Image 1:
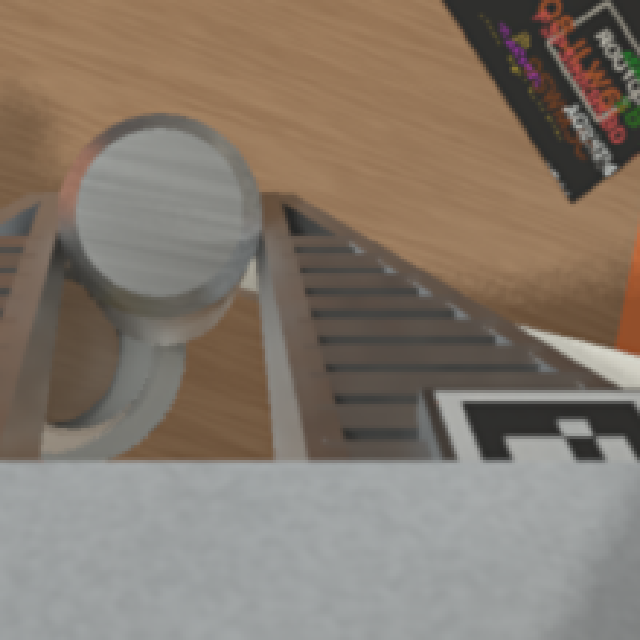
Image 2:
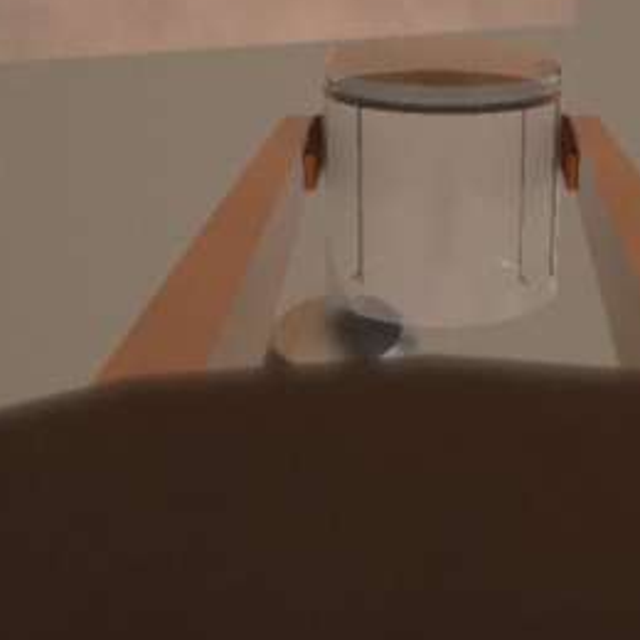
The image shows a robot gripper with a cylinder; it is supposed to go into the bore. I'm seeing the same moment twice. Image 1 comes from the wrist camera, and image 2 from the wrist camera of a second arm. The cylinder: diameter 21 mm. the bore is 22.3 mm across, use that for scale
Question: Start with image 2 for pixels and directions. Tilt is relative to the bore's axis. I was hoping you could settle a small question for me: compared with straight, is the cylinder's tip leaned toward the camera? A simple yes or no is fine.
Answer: Yes

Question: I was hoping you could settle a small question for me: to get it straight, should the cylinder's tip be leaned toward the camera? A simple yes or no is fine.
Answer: No

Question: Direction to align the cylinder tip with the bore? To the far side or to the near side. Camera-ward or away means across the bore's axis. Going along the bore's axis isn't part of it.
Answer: far side

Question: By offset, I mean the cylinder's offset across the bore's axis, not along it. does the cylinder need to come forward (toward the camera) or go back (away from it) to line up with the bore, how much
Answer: back, 7 mm

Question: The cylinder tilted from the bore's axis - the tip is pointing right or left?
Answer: left
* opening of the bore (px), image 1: (77,345)
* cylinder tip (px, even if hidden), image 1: (163,270)
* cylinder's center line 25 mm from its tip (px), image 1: (162,248)
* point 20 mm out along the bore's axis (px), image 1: (103,341)
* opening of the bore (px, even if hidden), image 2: (439,282)
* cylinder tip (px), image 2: (337,329)
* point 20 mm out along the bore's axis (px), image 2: (437,415)
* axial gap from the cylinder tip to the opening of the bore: 4 mm
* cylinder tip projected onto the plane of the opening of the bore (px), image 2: (337,302)
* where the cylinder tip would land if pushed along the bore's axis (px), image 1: (157,272)
